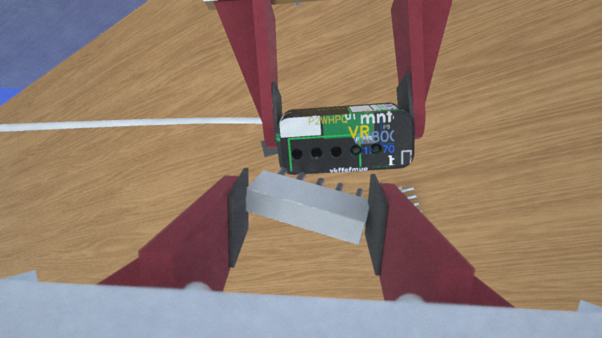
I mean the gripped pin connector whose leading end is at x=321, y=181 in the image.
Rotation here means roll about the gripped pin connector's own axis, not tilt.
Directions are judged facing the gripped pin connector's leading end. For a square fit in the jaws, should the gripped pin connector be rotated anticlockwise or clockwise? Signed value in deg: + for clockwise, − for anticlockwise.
8

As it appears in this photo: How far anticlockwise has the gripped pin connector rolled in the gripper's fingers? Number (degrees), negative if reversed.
-8

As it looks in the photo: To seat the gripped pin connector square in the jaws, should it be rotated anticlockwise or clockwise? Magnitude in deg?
anticlockwise, 8 deg

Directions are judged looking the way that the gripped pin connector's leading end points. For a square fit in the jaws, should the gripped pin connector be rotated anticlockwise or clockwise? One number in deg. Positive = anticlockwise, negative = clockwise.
8
